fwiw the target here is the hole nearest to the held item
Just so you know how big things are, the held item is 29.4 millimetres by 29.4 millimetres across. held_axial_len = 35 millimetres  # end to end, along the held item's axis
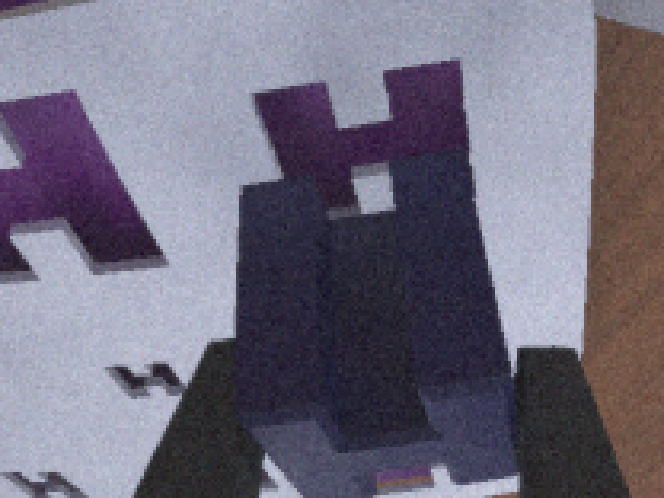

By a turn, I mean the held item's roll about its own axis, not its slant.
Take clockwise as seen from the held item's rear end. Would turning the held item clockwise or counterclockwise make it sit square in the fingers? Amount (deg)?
Clockwise, 6°
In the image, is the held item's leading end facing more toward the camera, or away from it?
Away
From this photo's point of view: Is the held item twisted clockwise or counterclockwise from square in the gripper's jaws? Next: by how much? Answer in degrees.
Counterclockwise, 6°
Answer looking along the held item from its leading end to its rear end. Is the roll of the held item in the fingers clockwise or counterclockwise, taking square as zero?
Clockwise
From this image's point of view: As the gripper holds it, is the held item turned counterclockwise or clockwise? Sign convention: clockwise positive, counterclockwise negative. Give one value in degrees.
-6
